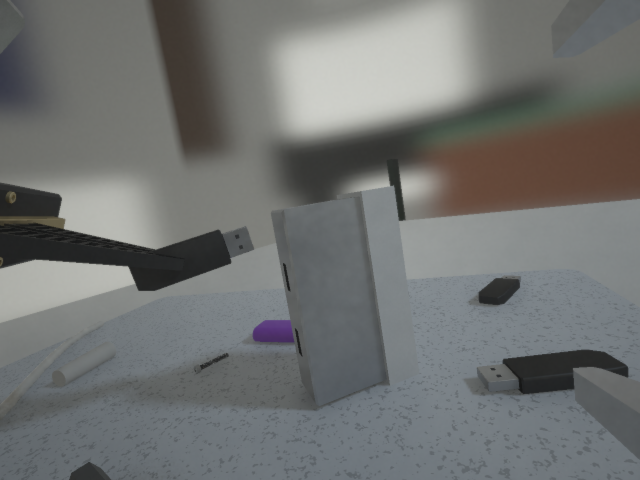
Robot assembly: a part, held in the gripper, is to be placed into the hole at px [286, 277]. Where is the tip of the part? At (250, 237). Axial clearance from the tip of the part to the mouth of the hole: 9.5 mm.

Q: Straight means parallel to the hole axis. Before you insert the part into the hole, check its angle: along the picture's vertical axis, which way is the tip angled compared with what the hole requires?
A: Up
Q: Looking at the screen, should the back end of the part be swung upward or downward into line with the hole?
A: upward
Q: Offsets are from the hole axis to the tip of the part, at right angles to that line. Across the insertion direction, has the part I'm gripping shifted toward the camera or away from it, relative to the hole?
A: It has shifted away from the camera.
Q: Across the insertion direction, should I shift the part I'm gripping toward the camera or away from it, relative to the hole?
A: I should shift it toward the camera.
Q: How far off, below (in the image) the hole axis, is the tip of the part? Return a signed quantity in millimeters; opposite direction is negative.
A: -22
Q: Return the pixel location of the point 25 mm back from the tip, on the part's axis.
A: (198, 255)
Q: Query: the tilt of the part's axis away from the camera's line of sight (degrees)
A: 84°
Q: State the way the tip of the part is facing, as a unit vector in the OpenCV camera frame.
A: [0.89, -0.33, 0.30]
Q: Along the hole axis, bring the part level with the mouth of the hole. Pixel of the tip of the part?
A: (269, 234)
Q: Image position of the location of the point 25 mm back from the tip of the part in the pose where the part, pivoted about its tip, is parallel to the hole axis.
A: (195, 248)
